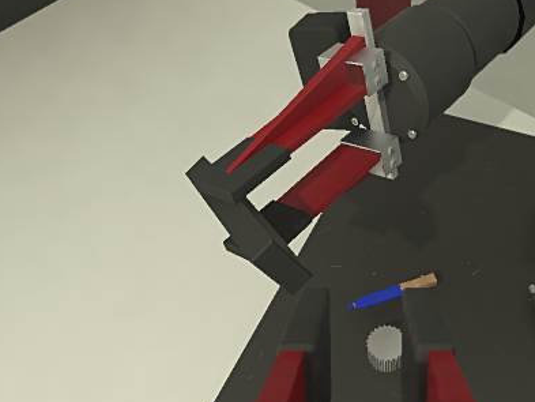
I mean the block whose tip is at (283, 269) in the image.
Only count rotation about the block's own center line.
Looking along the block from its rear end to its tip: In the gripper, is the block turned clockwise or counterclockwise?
Clockwise

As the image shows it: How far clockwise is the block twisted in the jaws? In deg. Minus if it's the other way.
-20.7

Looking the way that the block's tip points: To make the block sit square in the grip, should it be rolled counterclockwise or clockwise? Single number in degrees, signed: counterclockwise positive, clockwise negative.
20.7

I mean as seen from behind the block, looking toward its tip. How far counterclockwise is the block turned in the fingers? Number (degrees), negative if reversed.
-20.7
